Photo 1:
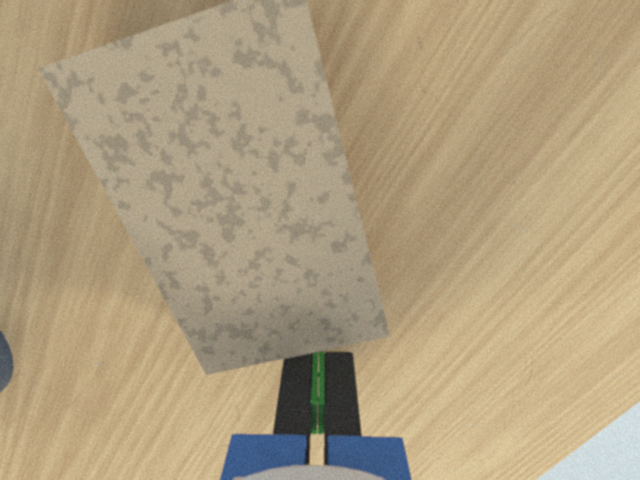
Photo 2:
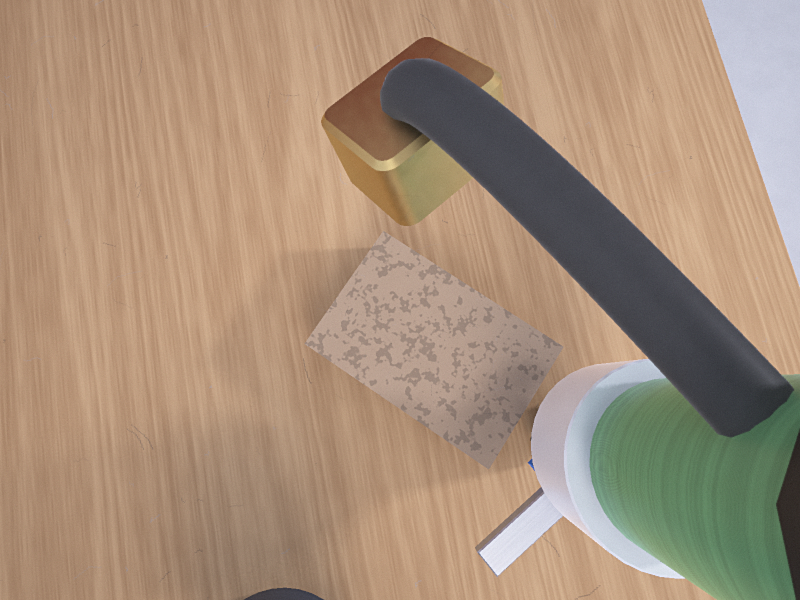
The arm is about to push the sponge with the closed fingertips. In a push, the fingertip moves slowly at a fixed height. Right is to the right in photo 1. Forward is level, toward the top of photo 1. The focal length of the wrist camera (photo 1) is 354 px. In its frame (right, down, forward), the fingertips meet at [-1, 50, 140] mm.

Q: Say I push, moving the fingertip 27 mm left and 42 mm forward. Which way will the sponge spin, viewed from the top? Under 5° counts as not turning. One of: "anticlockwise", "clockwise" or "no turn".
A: clockwise

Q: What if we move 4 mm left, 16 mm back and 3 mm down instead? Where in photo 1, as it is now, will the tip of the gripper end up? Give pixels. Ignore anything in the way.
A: [310, 388]

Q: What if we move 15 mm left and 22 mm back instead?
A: [283, 405]

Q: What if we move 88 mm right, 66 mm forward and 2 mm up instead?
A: [601, 211]
